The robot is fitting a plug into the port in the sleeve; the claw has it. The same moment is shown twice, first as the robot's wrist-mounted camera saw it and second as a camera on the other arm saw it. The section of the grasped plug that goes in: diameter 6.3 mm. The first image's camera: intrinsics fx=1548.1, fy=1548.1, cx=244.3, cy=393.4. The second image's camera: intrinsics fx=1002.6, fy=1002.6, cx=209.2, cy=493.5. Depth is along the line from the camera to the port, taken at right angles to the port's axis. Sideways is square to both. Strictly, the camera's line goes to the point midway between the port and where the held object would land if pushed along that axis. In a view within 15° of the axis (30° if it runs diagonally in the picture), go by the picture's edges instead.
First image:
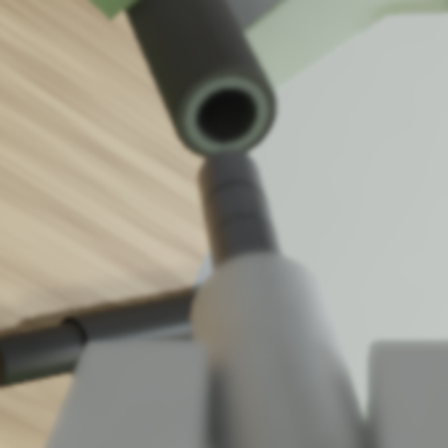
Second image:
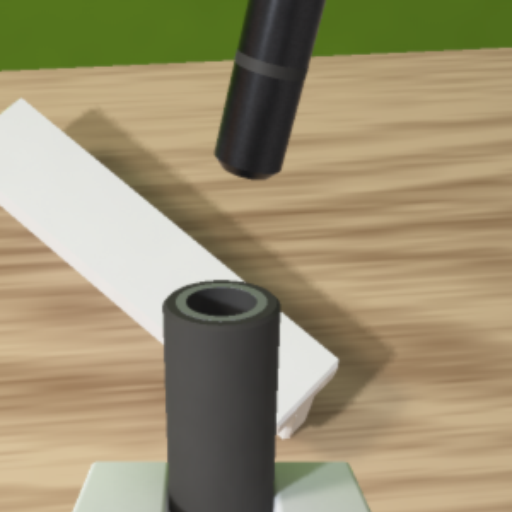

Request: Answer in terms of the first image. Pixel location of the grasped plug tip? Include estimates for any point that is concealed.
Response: (227, 174)
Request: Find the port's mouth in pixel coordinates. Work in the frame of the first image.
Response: (226, 115)
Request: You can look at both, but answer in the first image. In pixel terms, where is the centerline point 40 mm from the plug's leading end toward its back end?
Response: (273, 375)
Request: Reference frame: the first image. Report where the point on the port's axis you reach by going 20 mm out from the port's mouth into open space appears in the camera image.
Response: (276, 219)
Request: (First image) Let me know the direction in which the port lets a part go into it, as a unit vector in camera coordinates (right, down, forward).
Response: [-0.25, -0.63, 0.74]
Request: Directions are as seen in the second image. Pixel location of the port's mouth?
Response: (221, 301)
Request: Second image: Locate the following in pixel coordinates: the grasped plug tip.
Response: (245, 171)
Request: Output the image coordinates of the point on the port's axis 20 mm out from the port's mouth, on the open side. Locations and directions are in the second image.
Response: (221, 83)
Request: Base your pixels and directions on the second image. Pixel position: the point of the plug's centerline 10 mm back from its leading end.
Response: (273, 57)
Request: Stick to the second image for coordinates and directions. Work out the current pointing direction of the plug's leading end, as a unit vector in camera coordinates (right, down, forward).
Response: [-0.22, 0.81, 0.55]
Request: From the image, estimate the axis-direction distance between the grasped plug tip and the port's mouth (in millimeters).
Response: 12.0 mm
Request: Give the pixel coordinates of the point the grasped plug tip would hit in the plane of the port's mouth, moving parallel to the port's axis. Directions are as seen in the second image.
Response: (243, 293)
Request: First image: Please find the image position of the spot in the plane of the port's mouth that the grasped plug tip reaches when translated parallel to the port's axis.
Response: (200, 114)
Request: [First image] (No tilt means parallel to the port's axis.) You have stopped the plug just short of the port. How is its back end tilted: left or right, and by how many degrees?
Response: Left, 4.4°
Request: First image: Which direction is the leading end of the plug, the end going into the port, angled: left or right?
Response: right
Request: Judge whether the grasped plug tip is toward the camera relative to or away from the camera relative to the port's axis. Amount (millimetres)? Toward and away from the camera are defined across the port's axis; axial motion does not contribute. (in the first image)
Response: toward, 1.5 mm
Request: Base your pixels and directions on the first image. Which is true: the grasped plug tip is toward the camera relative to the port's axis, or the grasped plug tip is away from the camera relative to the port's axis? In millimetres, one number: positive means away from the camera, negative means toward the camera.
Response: -1.5
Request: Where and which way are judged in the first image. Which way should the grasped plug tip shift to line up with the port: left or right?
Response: right
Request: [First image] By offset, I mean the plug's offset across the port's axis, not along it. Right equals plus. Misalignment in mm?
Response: -2.5 mm
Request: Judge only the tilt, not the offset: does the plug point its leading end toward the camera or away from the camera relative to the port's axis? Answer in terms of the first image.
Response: away
